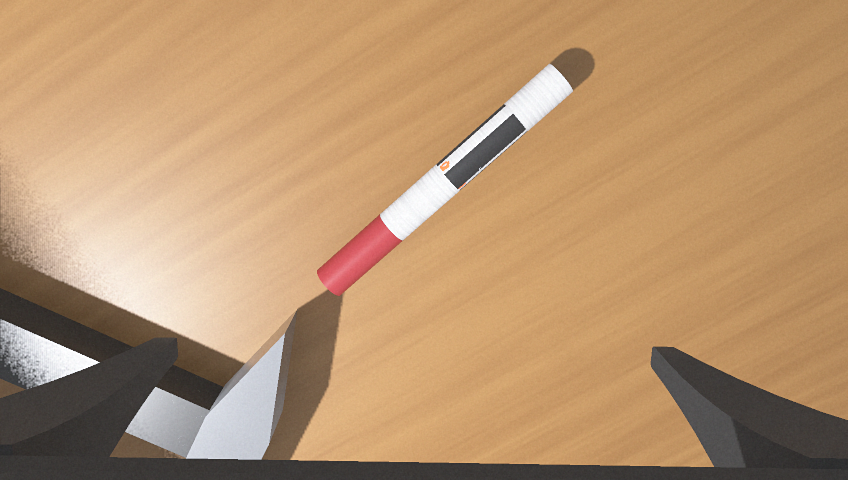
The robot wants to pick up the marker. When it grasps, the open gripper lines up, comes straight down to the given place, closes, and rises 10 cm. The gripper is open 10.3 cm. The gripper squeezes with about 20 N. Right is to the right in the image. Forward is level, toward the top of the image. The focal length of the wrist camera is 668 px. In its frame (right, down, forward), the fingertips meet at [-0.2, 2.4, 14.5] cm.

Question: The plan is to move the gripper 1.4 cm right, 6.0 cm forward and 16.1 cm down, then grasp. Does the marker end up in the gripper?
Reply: No.

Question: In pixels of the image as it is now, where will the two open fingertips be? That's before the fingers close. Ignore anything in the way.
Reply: [331, 63] and [571, 69]

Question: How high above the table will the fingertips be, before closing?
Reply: 1.2 cm

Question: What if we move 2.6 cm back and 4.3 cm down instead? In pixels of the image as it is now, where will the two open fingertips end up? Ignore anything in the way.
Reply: [238, 371] and [594, 377]

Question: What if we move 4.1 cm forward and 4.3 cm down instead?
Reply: [220, 135] and [610, 144]

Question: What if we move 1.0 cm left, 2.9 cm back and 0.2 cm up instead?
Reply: [141, 467] and [597, 475]

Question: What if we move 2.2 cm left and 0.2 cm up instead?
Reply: [72, 350] and [552, 358]

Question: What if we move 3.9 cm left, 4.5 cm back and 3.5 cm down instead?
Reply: [97, 442] and [459, 448]
